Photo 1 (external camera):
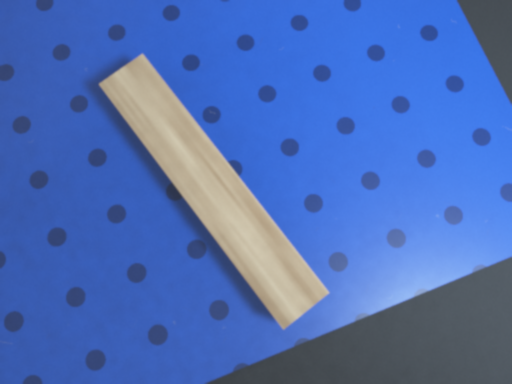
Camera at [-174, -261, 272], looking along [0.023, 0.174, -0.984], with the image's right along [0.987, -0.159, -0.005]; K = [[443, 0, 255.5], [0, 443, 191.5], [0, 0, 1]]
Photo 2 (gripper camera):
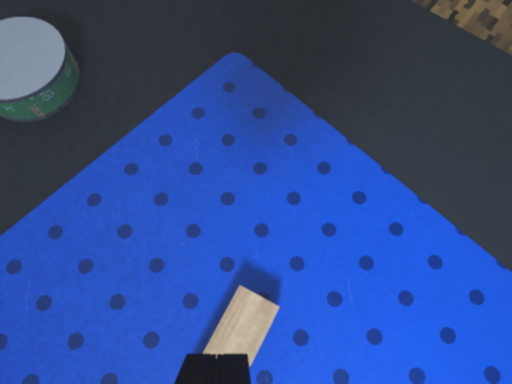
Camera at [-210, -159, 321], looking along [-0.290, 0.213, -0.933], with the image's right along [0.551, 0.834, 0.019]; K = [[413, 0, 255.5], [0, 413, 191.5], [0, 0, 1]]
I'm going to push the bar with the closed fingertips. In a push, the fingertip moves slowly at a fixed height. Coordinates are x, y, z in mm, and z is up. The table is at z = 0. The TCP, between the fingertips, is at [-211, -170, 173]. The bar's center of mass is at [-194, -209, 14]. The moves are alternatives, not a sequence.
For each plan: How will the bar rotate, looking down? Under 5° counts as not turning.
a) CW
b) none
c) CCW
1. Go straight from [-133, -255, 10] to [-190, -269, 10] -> a
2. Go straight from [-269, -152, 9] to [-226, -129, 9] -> a
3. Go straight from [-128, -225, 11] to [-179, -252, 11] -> a
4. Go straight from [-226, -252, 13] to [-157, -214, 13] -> c
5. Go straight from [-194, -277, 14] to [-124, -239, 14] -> c
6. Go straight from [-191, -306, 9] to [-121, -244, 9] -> c
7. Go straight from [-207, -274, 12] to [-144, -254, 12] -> c
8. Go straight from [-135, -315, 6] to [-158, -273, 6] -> b
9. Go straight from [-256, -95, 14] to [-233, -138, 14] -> b
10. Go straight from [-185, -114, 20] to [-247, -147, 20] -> c
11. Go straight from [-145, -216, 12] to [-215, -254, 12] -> a
